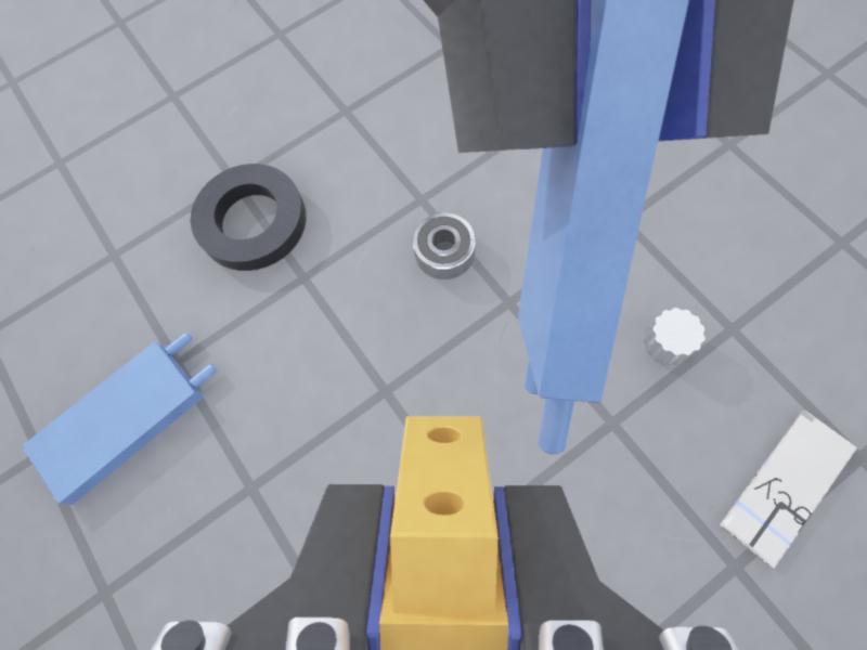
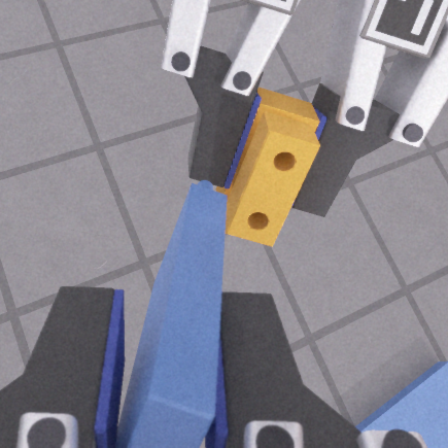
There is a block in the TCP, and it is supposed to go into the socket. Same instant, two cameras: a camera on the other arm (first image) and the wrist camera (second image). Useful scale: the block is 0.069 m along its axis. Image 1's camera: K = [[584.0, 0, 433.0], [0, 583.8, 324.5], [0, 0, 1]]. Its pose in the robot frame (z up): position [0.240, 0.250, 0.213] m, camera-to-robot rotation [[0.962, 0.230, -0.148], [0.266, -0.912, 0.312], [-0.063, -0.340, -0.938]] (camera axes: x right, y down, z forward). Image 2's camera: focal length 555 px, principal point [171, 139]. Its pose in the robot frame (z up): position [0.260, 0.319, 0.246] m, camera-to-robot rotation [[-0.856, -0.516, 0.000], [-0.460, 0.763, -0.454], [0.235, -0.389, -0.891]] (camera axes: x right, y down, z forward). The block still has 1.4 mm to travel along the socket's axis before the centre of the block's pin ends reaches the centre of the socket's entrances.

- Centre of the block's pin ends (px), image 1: [542, 417]
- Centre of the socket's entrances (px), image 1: [444, 464]
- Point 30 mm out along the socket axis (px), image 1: [444, 253]
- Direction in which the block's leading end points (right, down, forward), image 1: [-0.08, 0.92, 0.38]
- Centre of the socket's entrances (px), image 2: [270, 192]
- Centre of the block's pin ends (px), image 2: [193, 217]
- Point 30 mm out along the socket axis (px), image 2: [287, 275]
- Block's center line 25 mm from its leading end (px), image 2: [182, 277]
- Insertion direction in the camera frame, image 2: [0.06, -0.43, 0.90]
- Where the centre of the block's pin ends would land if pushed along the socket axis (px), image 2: [193, 214]
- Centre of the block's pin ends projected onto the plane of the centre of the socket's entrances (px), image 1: [542, 425]

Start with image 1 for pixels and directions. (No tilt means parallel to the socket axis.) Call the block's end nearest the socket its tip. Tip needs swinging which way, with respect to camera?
Toward the camera.

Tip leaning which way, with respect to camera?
Away from the camera.

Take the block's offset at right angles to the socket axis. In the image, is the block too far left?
No

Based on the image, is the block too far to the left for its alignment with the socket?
No

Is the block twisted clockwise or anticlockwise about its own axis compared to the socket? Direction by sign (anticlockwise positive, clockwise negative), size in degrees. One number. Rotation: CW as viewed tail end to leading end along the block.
-1

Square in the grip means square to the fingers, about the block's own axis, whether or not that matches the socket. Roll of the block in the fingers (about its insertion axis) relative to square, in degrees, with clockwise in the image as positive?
16°

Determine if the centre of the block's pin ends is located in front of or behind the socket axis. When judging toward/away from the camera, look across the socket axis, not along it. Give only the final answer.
Behind

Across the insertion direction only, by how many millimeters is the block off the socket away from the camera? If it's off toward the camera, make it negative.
+13 mm

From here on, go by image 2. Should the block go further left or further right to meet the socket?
right

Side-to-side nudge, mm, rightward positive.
19 mm

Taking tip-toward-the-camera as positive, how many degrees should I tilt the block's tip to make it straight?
6 degrees
